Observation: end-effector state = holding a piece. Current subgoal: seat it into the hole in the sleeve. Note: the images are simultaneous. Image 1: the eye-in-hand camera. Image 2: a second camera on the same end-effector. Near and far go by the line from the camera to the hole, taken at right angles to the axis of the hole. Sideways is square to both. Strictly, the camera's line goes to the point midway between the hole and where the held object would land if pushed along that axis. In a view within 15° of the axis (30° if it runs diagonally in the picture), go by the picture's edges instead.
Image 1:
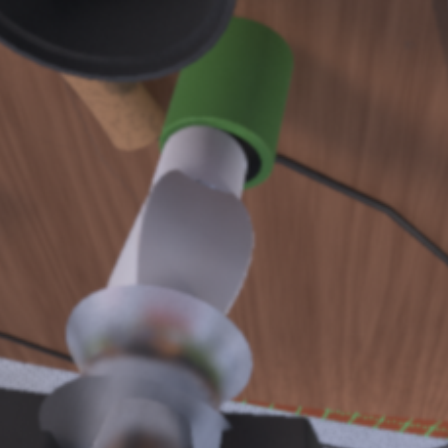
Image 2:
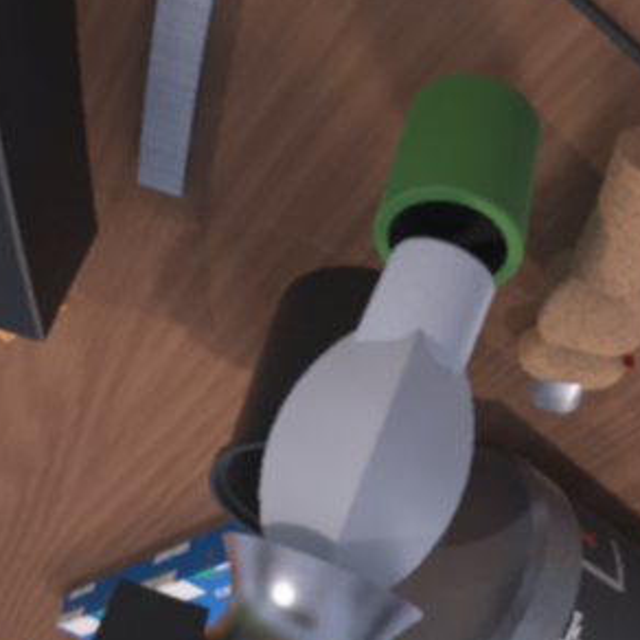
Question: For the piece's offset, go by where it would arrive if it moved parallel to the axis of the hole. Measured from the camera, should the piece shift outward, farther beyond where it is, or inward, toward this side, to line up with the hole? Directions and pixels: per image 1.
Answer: Outward

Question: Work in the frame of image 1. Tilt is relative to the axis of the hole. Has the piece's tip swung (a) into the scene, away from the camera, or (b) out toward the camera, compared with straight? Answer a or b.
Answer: a

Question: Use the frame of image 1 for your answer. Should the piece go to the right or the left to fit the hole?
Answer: It should go to the right.

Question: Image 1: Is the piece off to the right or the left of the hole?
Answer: It's off to the left.
